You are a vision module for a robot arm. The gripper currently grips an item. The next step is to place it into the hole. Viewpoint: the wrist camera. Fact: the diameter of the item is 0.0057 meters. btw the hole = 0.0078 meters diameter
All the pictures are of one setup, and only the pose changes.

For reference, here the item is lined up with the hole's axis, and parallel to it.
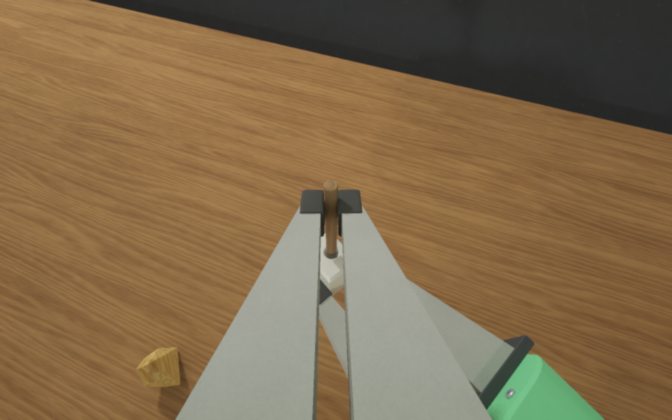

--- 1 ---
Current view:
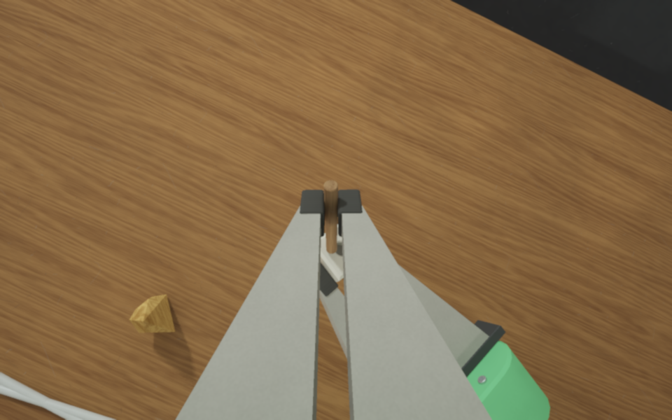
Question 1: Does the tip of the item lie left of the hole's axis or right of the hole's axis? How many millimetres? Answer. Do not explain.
left, 5.8 mm
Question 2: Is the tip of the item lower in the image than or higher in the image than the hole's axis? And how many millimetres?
lower, 0.8 mm
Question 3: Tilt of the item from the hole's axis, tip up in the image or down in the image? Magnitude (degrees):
down, 19°
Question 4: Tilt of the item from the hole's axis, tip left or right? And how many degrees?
right, 8°
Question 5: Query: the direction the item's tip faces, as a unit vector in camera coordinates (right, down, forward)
[-0.01, 0.56, 0.83]

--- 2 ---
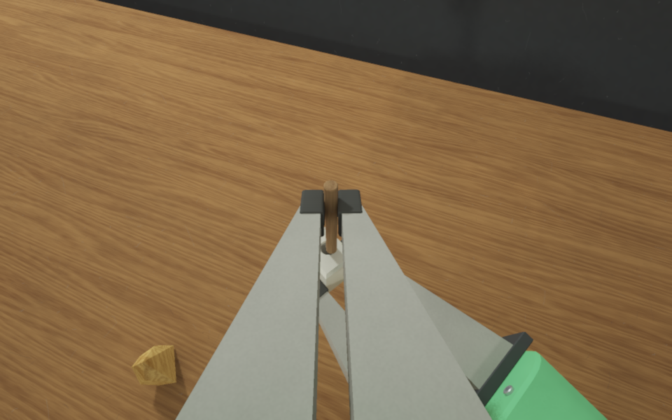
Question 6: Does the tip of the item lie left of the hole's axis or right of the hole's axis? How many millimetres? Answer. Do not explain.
right, 1.8 mm
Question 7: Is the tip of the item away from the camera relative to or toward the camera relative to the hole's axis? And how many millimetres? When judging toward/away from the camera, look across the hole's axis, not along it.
toward, 1.0 mm
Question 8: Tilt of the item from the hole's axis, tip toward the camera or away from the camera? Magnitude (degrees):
0°
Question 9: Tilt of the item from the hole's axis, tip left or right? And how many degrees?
0°
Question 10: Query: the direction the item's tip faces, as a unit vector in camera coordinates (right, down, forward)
[-0.01, 0.56, 0.83]

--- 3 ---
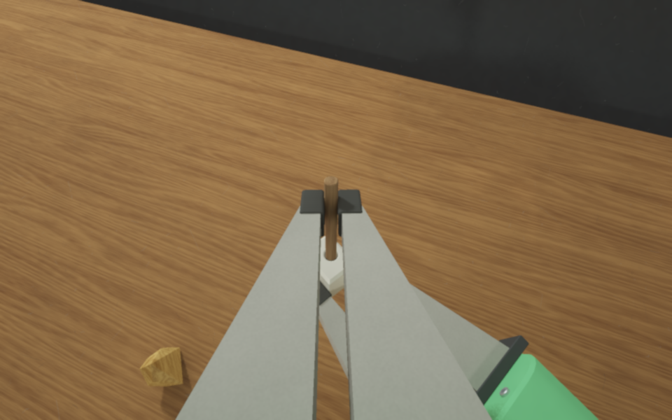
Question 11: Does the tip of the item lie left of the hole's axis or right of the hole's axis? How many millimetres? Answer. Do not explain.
left, 0.1 mm
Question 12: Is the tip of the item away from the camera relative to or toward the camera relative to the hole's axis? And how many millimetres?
toward, 5.6 mm
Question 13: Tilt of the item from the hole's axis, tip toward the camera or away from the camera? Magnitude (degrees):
toward, 7°
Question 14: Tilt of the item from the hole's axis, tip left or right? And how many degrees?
0°
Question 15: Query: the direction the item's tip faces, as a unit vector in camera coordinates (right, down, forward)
[-0.02, 0.66, 0.75]

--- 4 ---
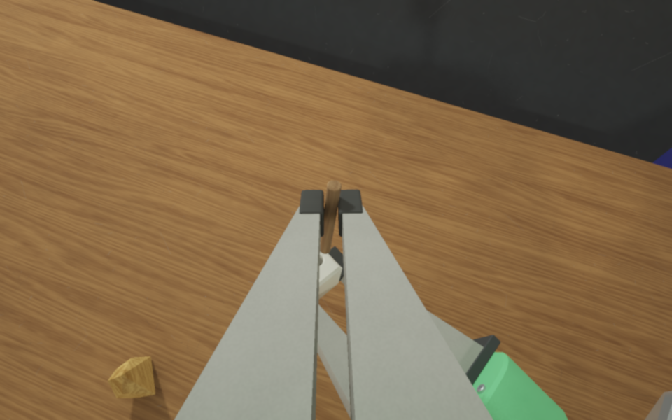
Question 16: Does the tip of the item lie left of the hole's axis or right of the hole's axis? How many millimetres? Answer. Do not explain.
right, 3.8 mm
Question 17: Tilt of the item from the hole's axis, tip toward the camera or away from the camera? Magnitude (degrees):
0°
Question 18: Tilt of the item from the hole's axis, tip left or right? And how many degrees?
0°
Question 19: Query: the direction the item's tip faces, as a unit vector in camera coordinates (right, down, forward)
[-0.10, 0.57, 0.82]

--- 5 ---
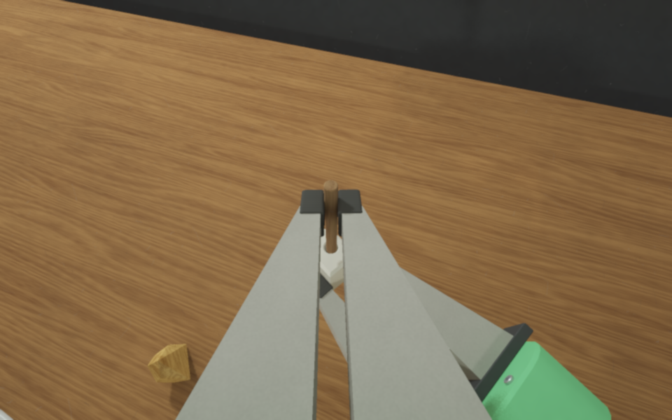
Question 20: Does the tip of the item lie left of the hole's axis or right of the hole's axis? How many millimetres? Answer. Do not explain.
right, 0.1 mm
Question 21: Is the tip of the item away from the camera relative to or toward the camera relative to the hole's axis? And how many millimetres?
toward, 4.1 mm
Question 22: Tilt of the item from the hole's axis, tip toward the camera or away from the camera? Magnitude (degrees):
toward, 1°
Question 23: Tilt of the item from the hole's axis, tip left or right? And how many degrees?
left, 2°
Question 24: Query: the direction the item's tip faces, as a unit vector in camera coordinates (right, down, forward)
[-0.01, 0.56, 0.83]

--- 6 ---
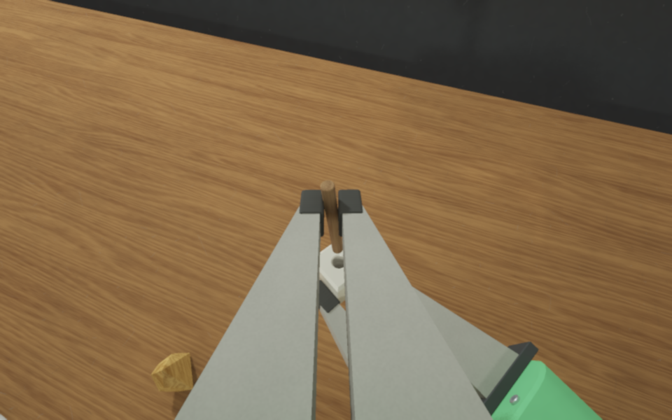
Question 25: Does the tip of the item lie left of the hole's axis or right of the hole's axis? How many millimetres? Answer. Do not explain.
left, 0.7 mm
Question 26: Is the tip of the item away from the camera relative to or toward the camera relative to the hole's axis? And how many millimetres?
away, 1.8 mm
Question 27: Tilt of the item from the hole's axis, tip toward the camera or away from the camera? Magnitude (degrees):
0°
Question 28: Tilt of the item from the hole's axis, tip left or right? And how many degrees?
right, 4°
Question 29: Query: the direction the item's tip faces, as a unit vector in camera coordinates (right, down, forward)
[0.08, 0.56, 0.82]

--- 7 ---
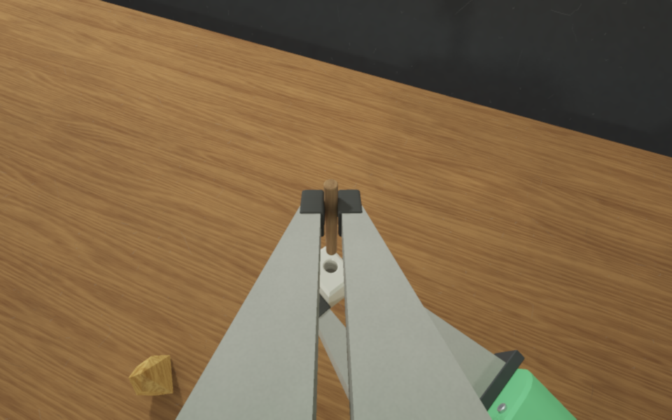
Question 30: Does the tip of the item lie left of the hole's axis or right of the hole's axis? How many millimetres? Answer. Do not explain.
left, 0.4 mm
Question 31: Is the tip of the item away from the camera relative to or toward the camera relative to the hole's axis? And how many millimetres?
away, 3.7 mm
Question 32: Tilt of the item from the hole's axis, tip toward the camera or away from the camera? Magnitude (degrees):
toward, 1°
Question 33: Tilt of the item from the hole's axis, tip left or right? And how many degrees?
right, 2°
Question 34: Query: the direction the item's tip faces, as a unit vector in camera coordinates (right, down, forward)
[-0.01, 0.59, 0.81]
